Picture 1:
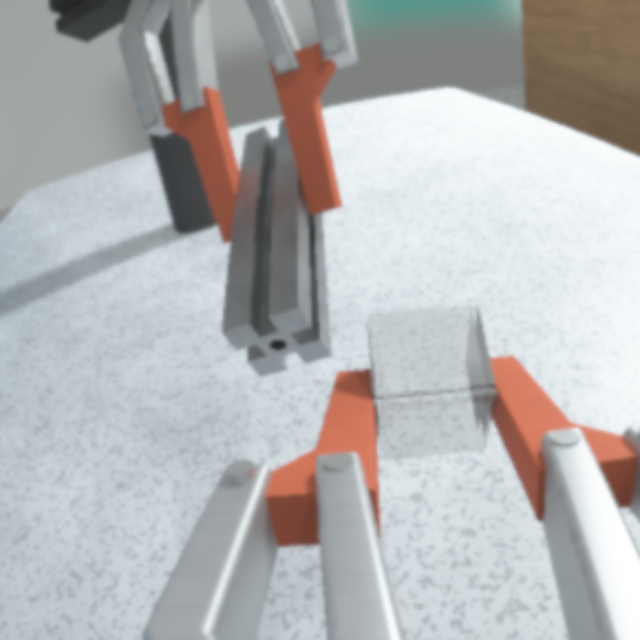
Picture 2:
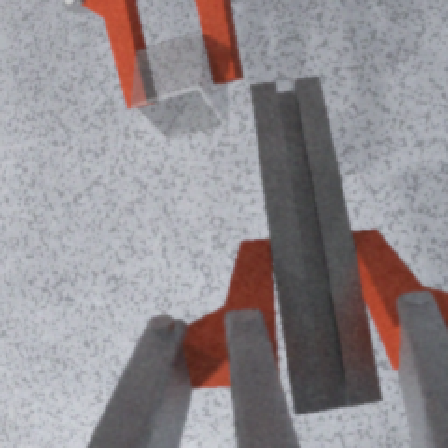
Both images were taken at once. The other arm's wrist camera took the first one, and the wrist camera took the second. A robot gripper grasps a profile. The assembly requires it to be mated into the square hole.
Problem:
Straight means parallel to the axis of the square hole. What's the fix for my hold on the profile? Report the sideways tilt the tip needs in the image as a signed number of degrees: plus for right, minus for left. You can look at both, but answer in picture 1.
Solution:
-3°

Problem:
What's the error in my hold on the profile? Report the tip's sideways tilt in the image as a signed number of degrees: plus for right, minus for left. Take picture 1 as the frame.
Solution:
3°

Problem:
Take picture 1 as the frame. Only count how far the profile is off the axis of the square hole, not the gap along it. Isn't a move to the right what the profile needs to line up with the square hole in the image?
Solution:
Yes

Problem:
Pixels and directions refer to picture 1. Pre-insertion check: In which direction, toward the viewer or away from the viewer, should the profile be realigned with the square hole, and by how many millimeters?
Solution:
Toward the viewer, 3.6 mm

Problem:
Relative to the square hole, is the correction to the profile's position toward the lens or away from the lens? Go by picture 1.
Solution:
Toward the lens
